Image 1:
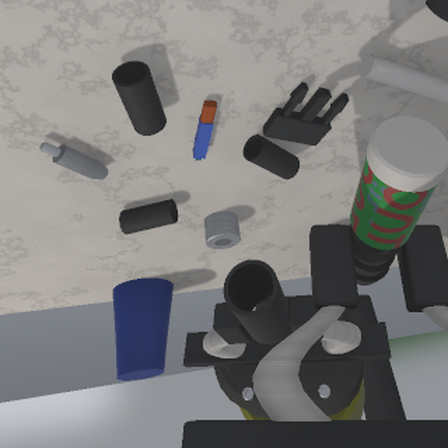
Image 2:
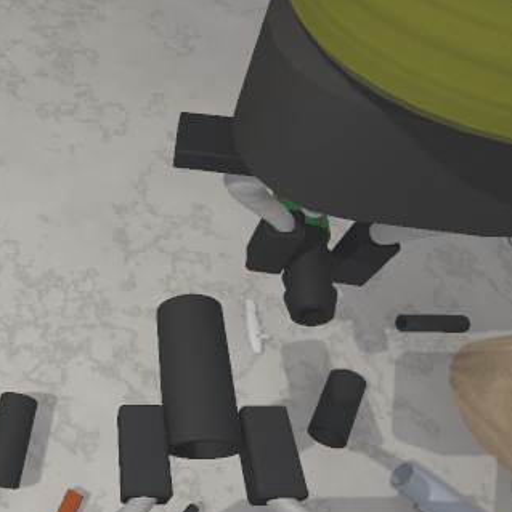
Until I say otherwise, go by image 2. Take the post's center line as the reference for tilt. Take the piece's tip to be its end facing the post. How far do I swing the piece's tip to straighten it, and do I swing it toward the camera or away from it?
4°, away from the camera
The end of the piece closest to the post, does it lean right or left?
It leans left.
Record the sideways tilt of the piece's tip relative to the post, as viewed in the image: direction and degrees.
Left, 8°
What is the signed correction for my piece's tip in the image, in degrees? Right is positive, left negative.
8°
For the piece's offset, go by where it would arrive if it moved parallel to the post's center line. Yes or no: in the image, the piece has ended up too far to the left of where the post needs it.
Yes
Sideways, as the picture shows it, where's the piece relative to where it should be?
Too far left
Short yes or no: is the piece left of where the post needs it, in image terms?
Yes
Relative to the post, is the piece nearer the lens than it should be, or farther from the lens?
Nearer
